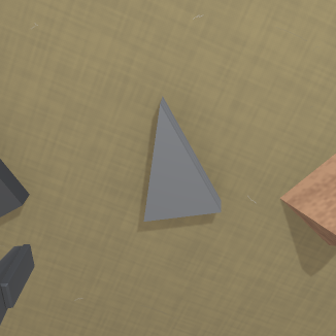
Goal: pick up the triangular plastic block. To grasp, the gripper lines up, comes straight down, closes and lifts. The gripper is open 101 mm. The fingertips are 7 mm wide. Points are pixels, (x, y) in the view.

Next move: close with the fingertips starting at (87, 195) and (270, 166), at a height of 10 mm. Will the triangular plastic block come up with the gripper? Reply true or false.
true
